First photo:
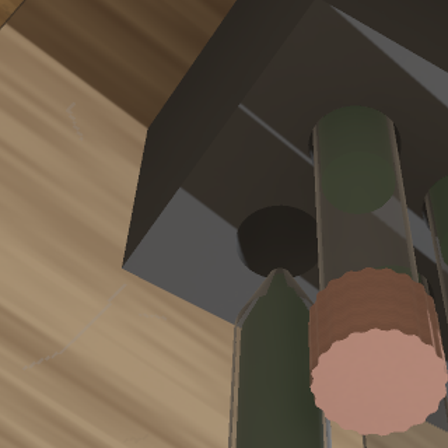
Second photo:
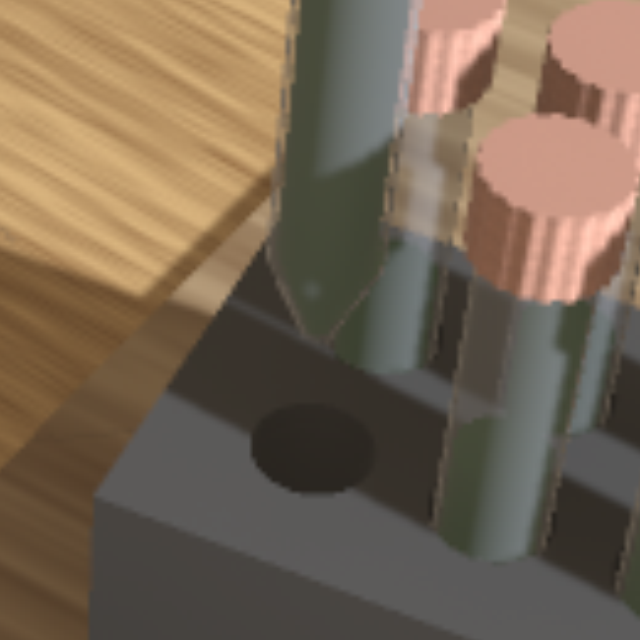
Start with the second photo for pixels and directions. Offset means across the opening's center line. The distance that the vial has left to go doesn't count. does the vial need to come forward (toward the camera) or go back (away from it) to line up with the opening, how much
forward, 3.6 mm
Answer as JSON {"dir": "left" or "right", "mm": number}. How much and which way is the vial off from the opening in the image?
{"dir": "left", "mm": 0.9}
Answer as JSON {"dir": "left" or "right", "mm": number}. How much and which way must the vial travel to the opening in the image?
{"dir": "right", "mm": 0.9}
